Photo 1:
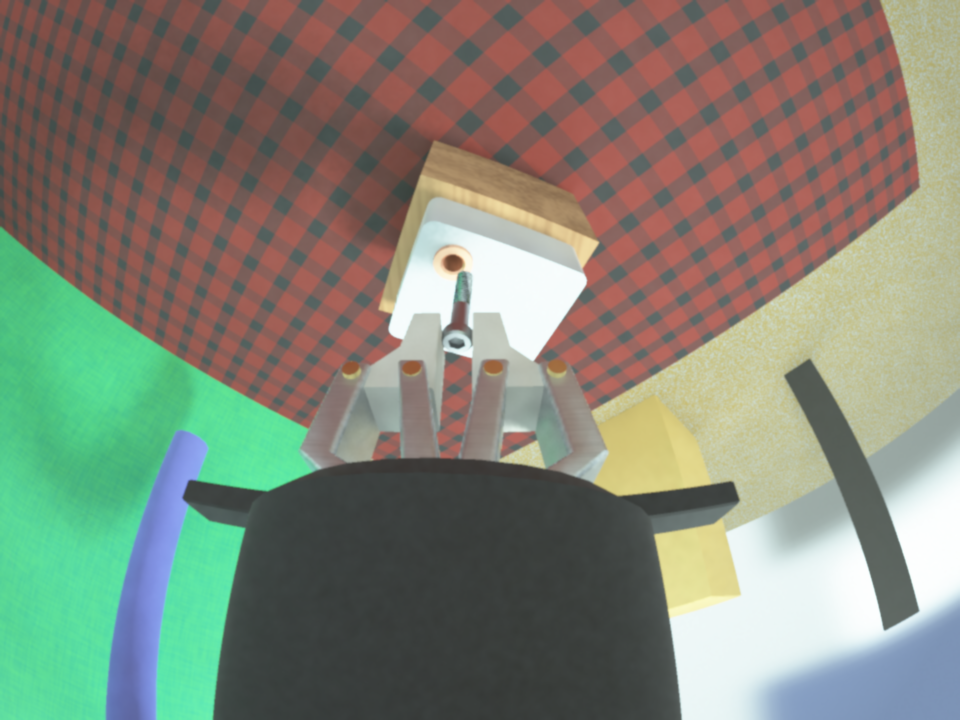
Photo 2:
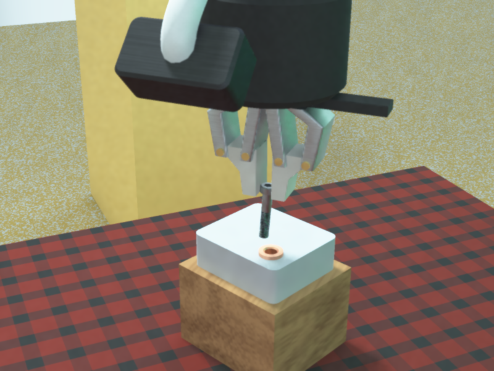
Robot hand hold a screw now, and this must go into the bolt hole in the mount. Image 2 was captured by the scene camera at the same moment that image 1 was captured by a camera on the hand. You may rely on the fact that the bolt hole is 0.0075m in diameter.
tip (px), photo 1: (465, 276)
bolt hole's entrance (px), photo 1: (452, 264)
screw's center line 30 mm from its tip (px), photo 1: (457, 337)
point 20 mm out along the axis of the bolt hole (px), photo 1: (450, 297)
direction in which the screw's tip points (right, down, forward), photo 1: [0.05, -0.75, 0.66]
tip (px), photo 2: (263, 236)
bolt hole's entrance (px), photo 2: (270, 250)
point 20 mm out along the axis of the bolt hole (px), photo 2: (271, 219)
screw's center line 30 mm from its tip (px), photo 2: (268, 189)
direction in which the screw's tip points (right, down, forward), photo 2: [-0.08, 0.91, 0.40]
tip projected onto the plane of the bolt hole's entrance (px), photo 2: (263, 249)
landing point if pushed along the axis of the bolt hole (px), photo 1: (465, 264)
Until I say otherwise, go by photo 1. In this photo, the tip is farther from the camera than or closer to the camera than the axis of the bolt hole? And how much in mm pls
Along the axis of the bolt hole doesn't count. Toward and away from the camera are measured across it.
closer, 1 mm
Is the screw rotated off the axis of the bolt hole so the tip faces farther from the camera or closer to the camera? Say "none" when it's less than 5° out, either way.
none
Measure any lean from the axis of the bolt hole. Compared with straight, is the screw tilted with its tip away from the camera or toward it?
It's tilted with its tip toward the camera.
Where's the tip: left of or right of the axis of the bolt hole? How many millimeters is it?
right, 5 mm
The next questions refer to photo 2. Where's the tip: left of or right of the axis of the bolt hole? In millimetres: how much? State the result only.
left, 4 mm
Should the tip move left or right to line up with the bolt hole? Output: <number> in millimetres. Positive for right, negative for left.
+4
